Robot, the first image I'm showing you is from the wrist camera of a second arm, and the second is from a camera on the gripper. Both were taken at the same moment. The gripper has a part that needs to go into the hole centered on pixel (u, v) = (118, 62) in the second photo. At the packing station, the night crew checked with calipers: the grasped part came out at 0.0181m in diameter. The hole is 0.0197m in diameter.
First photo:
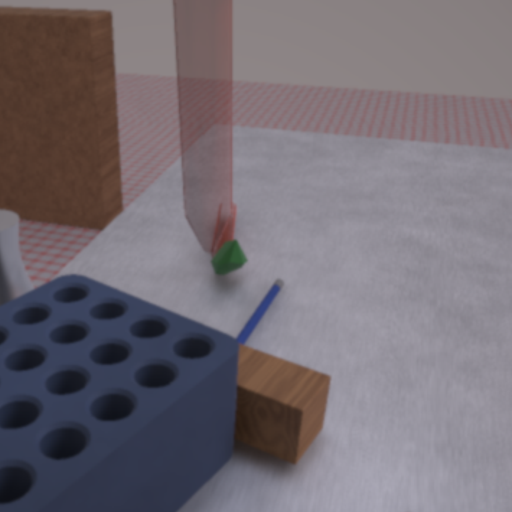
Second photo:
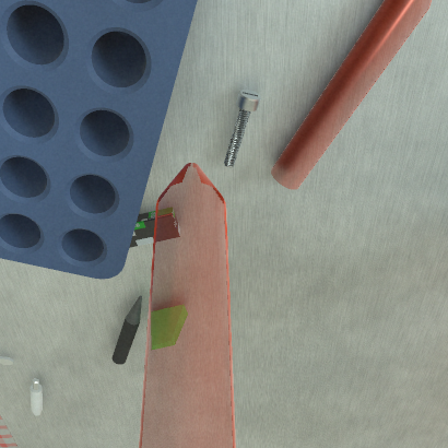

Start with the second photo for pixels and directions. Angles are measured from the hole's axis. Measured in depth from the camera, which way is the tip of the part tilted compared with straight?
Toward the camera
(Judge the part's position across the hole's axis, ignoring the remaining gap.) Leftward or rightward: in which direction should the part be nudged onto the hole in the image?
Leftward
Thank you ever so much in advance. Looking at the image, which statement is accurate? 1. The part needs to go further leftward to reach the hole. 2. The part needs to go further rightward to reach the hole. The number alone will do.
1
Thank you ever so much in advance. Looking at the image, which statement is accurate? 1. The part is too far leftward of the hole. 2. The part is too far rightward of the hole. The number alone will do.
2
